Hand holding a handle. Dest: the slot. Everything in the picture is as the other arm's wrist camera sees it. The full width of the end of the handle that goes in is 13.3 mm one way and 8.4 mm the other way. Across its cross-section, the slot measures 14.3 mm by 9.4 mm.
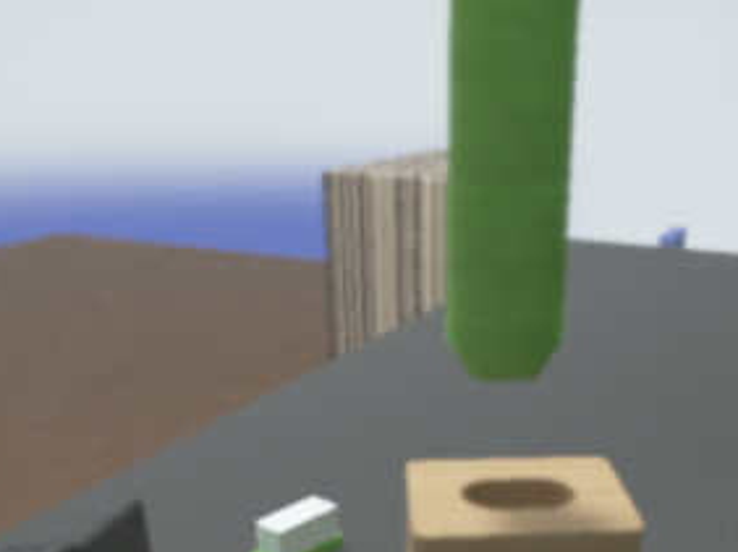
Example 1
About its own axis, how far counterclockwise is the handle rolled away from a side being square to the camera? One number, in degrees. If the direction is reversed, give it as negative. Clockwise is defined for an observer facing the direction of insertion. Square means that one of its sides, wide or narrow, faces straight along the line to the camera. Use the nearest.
8
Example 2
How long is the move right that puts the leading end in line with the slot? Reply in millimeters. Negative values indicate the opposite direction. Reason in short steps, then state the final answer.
Leading end at (503, 375), slot at (517, 493)
Gap along the axis ≈ 15.4 mm
Pushed straight in, it lands at (499, 496)
Its miss has a component of 18.1 px left
Scale that way ≈ 8.13 px/mm
Offset = 18.1 / 8.13 = 2.2 mm
Answer: 2.2
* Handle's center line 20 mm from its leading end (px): (508, 194)
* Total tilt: 2 degrees
